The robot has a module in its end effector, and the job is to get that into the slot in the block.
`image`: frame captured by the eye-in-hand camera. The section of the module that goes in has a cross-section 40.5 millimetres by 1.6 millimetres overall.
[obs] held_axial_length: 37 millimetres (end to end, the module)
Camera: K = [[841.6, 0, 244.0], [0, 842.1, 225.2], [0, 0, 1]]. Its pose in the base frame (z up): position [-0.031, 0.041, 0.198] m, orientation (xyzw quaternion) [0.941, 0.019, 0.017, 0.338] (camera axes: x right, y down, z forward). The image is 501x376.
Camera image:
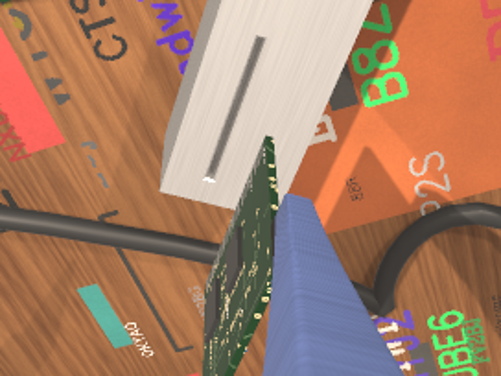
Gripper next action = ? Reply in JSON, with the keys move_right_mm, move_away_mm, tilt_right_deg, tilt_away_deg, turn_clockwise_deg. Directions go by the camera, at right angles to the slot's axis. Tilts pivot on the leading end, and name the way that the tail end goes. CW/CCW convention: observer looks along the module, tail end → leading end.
{"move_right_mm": -0.2, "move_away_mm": -0.1, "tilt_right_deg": 0, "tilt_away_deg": 0, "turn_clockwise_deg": 0}
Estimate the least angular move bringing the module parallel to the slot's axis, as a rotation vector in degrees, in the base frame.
[0, 0, 0]
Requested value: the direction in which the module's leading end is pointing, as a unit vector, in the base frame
[0.00, 0.00, -1.00]
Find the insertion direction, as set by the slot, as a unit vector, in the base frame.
[0.00, 0.00, -1.00]
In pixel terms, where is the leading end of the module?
(236, 215)
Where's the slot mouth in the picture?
(234, 113)
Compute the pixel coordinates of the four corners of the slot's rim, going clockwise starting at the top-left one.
(257, 37), (265, 40), (213, 180), (205, 178)
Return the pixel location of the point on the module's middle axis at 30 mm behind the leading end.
(238, 323)
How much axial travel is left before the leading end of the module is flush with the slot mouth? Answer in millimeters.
39 mm
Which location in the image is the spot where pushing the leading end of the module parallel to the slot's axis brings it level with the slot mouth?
(234, 113)
